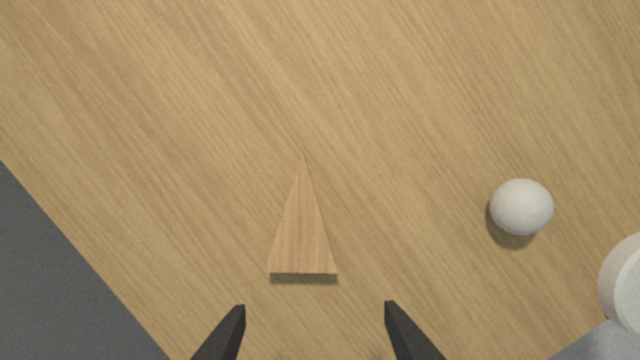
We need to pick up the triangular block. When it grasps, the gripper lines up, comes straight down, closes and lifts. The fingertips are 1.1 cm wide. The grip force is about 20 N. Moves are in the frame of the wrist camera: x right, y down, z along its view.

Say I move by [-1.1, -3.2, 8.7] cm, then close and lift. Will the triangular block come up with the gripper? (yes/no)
no

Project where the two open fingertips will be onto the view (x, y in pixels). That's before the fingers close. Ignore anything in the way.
[256, 220] and [346, 218]
